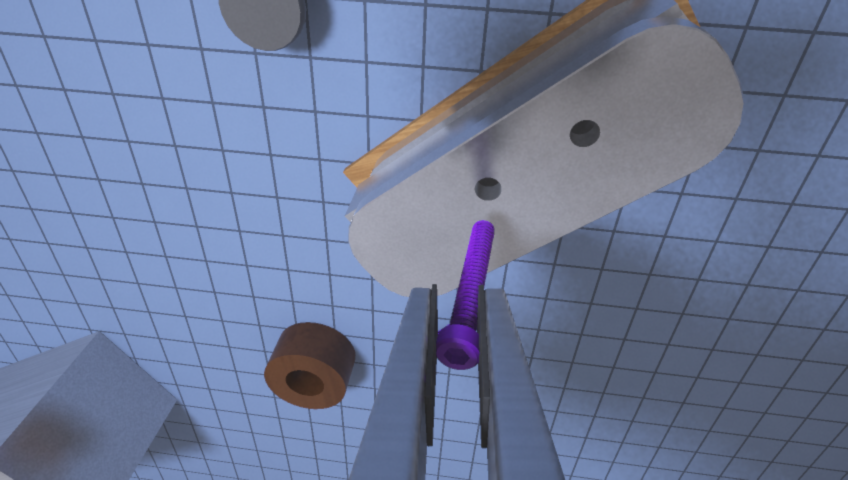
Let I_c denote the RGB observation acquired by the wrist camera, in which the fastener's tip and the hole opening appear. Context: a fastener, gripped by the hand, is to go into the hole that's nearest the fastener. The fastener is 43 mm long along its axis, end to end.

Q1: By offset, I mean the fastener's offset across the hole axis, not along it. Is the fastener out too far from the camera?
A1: Yes

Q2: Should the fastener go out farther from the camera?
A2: No

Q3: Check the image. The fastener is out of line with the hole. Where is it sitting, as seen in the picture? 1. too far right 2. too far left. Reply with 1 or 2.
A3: 2

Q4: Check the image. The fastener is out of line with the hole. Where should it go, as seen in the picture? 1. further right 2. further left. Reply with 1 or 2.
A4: 1

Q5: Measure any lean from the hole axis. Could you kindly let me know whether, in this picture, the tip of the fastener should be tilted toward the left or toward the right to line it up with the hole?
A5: The tip should be tilted toward the left.

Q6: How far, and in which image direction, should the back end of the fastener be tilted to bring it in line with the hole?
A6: 5° to the right

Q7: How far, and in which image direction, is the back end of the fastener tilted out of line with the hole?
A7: 5° to the left
